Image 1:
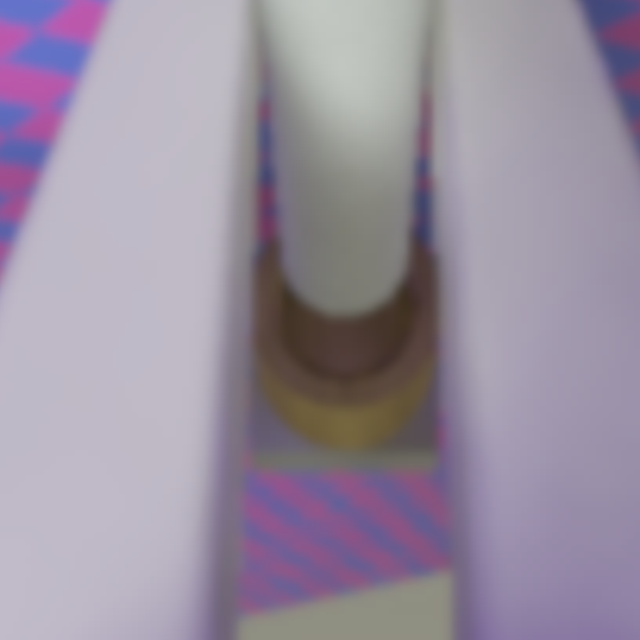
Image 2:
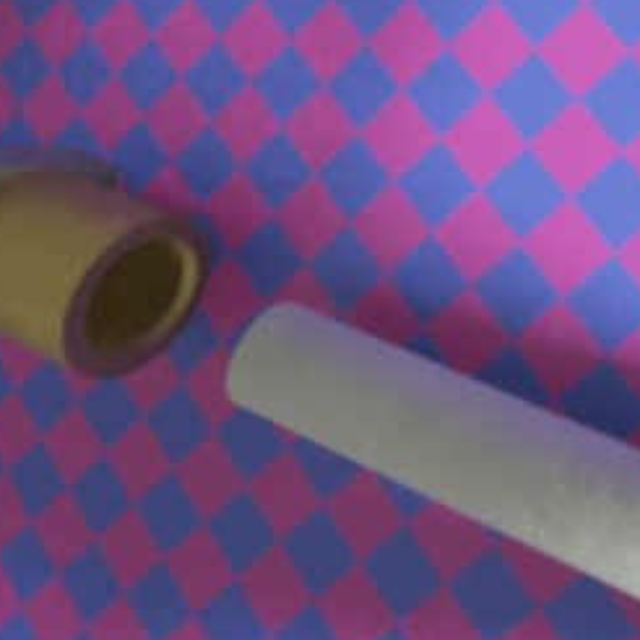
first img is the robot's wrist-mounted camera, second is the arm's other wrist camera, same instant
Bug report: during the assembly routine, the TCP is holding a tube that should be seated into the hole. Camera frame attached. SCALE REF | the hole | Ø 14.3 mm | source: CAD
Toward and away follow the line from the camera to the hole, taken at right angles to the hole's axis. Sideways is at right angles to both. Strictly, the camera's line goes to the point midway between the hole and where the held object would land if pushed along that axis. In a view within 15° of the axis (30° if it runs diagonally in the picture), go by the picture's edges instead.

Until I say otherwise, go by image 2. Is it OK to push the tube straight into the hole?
Yes. It's lined up and straight, so guide it straight in.
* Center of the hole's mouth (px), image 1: (344, 301)
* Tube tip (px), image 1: (344, 248)
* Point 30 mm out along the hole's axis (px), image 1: (344, 216)
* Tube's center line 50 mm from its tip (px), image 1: (344, 56)
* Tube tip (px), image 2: (267, 352)
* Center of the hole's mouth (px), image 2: (144, 296)
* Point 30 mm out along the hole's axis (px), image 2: (334, 382)
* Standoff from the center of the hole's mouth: 20.1 mm
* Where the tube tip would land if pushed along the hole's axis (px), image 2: (143, 296)
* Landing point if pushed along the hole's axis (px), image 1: (344, 303)
